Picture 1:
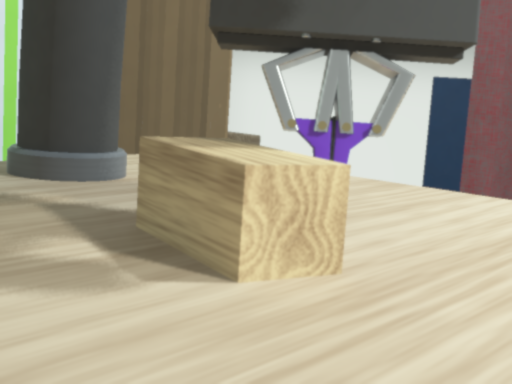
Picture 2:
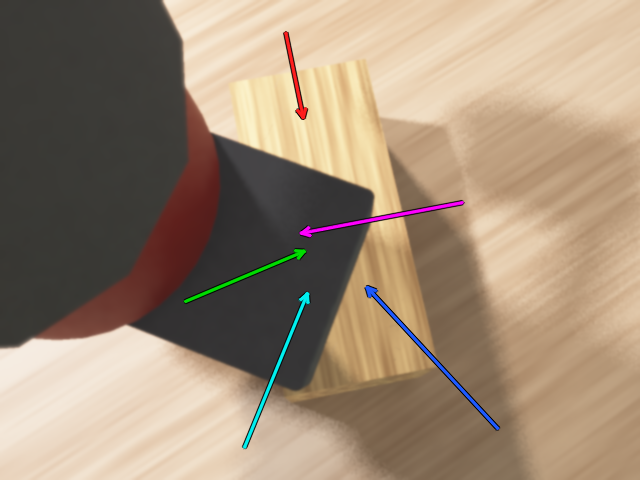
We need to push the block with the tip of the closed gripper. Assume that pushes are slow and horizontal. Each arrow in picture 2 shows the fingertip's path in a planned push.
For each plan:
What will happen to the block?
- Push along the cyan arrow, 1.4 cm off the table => It slides, and turns counterclockwise by about 10° (seen from above).
